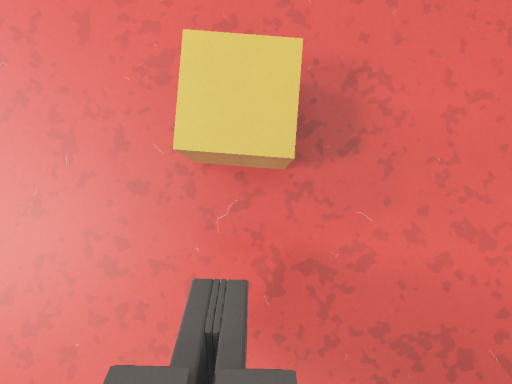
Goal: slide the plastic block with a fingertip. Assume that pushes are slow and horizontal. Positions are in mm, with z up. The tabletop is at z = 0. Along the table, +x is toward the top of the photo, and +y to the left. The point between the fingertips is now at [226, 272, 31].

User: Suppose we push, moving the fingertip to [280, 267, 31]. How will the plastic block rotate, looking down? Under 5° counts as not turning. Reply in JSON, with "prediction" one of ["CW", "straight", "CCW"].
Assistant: {"prediction": "straight"}
